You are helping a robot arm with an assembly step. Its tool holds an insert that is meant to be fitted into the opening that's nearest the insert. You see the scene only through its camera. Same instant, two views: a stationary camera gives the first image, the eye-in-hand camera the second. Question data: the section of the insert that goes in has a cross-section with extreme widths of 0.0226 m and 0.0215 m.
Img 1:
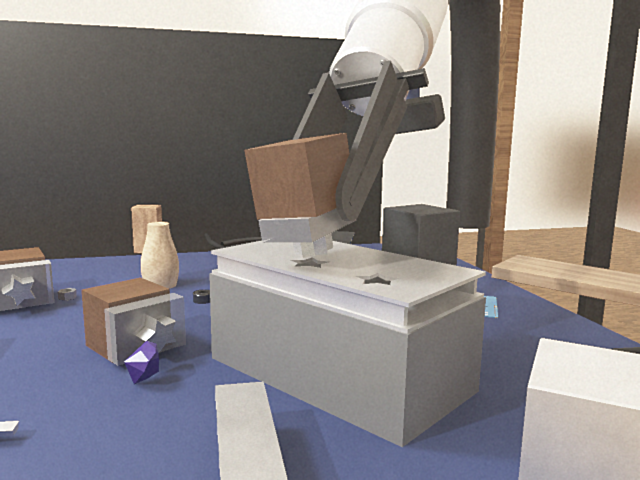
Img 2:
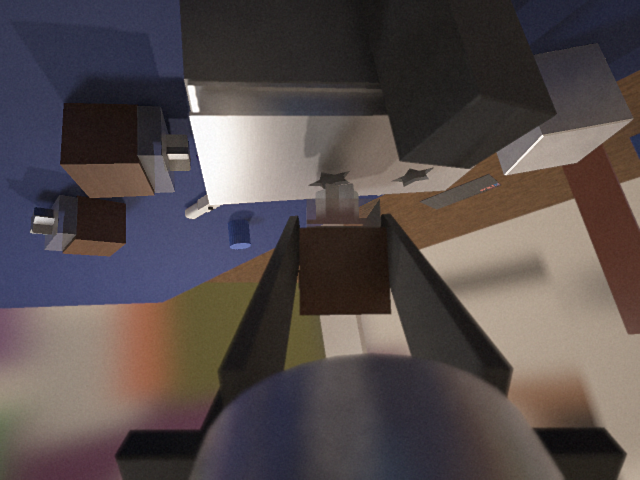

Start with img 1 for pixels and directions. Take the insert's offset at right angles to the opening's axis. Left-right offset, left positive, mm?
-2.7 mm
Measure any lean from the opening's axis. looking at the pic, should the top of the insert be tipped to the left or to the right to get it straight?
right
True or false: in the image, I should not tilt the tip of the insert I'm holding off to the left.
False
